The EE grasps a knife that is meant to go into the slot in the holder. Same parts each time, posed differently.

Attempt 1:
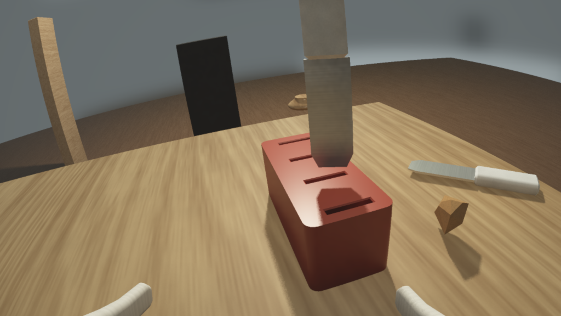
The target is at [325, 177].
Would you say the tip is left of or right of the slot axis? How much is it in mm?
Right, 4.2 mm

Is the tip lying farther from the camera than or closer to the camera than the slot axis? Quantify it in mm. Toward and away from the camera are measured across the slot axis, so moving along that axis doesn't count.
Closer, 3.6 mm

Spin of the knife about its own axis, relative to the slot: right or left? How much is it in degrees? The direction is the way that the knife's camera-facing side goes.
Left, 24°

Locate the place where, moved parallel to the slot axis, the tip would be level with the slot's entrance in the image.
[333, 180]

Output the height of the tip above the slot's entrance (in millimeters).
8.2 mm

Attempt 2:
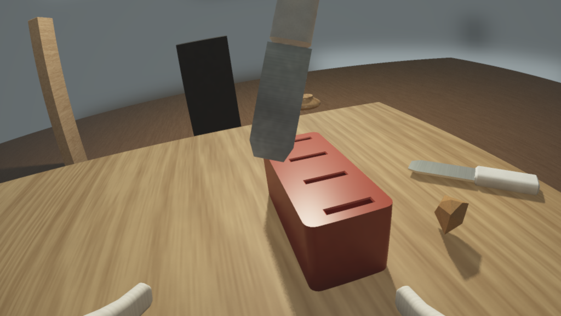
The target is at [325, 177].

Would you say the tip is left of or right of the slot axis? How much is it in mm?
Left, 29.6 mm

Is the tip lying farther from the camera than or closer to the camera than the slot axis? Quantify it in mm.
Closer, 11.8 mm

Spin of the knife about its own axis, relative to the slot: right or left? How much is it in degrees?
Left, 18°

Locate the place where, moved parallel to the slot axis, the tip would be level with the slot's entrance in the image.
[273, 193]

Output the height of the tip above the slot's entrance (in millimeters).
20.1 mm

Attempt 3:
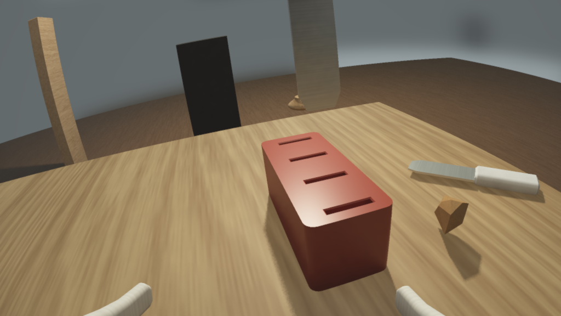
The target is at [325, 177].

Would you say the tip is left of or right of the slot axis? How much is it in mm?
0.0 mm

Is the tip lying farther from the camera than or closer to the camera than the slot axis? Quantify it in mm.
0.0 mm

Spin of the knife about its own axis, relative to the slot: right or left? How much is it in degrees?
0°

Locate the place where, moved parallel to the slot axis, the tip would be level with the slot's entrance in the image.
[325, 177]

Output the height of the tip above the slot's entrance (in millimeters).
40.2 mm

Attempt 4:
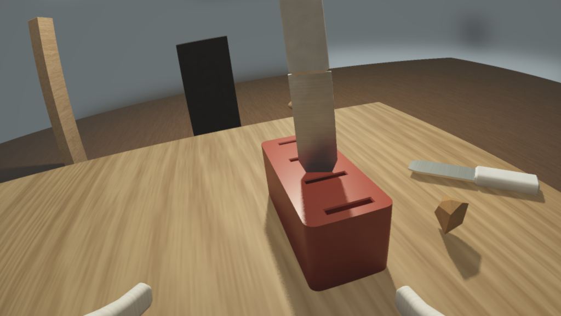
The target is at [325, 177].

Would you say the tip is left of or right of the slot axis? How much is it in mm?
Left, 3.7 mm

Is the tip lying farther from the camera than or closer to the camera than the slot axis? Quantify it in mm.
Farther, 7.1 mm

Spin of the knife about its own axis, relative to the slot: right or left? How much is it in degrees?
Left, 26°

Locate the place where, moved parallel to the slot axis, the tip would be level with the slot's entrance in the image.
[319, 172]

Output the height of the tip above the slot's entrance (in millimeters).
0.2 mm

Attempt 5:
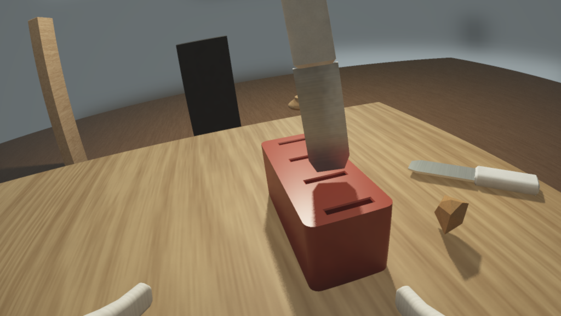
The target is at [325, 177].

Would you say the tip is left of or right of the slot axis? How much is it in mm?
Right, 3.0 mm

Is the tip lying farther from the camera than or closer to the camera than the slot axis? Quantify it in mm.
Closer, 1.0 mm

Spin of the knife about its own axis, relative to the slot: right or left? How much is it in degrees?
Left, 17°

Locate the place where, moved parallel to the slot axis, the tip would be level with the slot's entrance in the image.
[331, 177]

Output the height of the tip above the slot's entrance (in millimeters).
5.0 mm

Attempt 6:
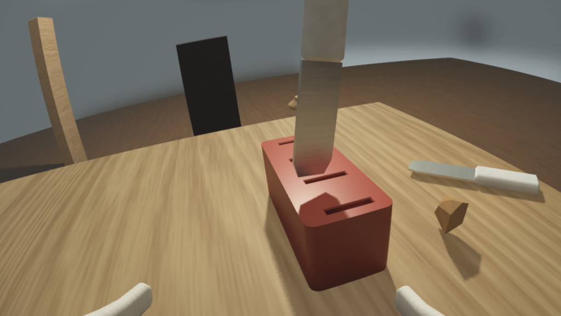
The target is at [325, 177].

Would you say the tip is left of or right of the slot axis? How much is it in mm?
Left, 8.0 mm

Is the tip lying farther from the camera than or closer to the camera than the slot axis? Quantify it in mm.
Closer, 12.1 mm

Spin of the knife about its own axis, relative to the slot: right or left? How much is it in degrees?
Right, 12°

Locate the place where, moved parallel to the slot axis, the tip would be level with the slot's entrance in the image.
[312, 189]

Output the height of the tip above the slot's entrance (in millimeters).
8.5 mm
